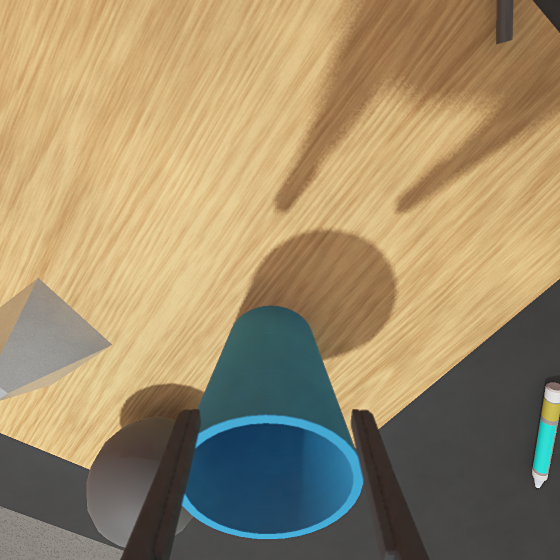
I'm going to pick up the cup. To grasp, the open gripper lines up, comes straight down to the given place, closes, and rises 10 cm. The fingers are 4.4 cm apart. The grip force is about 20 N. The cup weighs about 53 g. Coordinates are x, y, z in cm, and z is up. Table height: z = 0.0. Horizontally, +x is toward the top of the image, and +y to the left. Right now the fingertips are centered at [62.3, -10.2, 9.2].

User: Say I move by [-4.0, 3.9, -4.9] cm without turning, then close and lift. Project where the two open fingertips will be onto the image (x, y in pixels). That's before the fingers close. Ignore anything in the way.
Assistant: [145, 396] and [240, 396]

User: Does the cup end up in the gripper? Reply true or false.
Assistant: true
